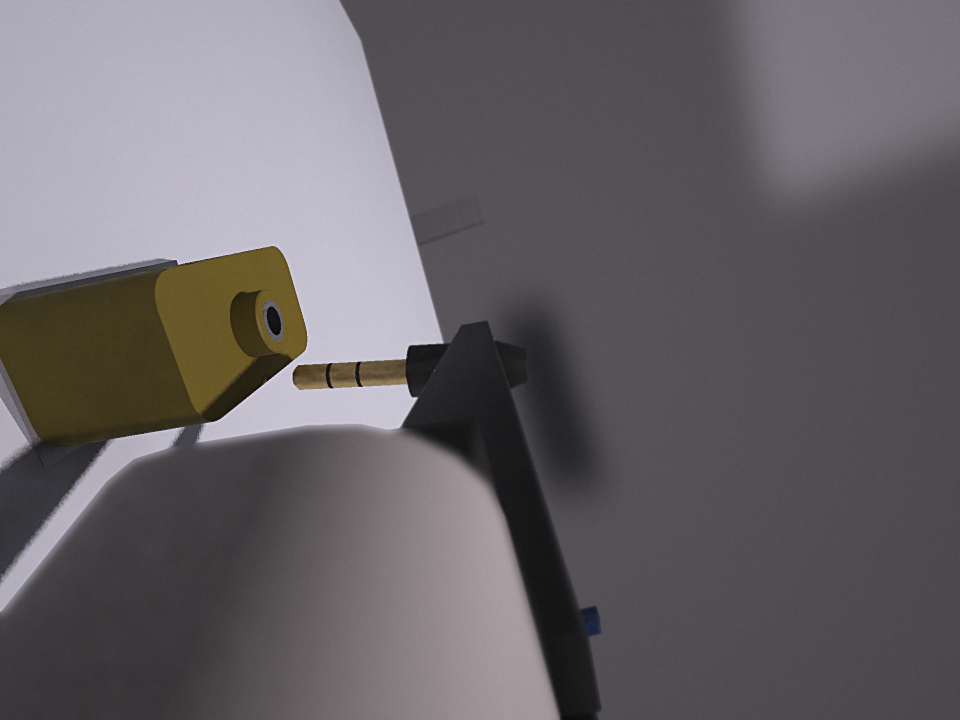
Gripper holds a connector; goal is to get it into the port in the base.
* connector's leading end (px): [296, 377]
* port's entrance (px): [273, 320]
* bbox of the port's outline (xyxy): [266, 306, 280, 335]
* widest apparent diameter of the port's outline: 30 px
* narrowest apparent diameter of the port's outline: 13 px
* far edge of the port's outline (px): [280, 320]
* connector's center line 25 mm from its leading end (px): [392, 372]
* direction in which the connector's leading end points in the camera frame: [-0.99, 0.05, 0.09]
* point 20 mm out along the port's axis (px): [352, 306]
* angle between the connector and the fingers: 88.6°
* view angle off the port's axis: 65.2°

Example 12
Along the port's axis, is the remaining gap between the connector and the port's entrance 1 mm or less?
yes
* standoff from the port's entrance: 0.4 mm
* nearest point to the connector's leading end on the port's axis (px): [275, 320]
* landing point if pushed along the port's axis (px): [294, 377]

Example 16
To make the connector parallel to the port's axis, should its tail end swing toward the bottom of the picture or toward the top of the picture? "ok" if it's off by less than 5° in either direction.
up

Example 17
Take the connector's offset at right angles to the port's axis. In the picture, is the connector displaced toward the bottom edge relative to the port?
Yes

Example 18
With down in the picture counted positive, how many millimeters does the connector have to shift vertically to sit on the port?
-14.8 mm

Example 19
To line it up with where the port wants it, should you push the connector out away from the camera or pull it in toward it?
Pull in
